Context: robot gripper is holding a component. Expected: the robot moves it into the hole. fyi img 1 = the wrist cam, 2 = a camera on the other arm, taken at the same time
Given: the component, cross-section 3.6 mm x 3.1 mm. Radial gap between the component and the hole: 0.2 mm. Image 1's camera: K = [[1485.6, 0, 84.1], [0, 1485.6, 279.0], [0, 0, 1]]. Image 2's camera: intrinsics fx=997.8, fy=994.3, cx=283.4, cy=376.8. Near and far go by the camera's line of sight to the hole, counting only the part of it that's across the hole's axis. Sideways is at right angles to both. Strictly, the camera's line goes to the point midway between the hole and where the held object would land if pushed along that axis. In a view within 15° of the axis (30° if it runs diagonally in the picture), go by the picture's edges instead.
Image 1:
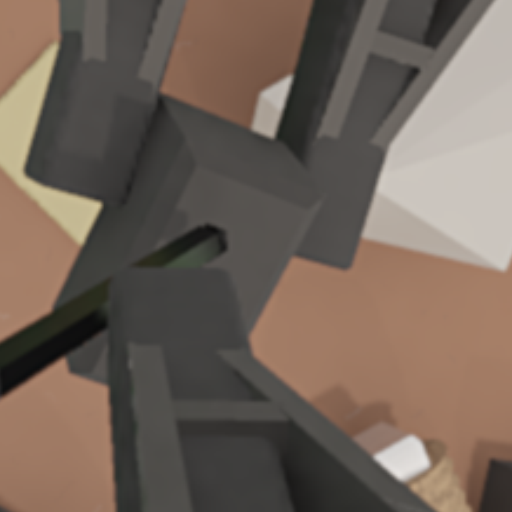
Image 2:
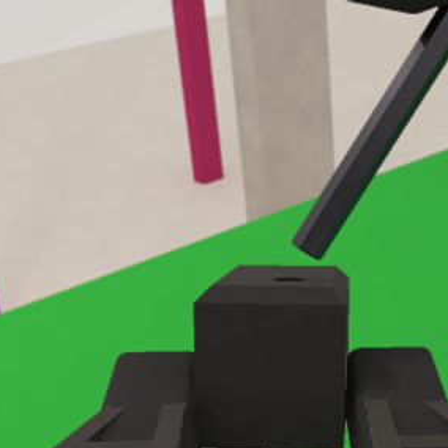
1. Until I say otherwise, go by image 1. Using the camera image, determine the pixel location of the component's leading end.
(203, 244)
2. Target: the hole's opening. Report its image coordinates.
(208, 243)
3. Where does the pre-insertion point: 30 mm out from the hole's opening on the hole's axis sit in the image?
(295, 404)
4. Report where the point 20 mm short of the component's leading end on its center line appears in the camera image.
(123, 293)
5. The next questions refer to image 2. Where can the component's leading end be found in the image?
(305, 252)
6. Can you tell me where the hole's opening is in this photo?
(290, 279)
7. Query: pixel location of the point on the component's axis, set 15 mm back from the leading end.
(387, 122)
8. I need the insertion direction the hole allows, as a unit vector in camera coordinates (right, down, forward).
[-0.01, 0.98, 0.20]
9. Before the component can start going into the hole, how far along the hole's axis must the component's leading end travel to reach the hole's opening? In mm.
2.8 mm
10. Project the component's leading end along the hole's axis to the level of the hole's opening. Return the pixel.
(304, 280)
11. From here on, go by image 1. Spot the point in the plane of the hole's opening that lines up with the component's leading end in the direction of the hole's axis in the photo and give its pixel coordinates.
(196, 232)
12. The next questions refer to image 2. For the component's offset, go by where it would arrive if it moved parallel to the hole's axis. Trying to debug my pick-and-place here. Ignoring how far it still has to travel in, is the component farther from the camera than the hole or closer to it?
Closer
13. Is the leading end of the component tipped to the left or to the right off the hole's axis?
Left
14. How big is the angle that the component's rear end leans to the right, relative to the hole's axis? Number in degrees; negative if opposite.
+32
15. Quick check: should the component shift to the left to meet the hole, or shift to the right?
It should shift to the left.
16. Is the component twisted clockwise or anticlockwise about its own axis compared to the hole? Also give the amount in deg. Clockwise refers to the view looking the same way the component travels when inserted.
5° anticlockwise
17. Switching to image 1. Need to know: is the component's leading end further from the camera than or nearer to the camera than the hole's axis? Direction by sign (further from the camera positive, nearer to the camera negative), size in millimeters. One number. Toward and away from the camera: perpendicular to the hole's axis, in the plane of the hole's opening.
-1.5
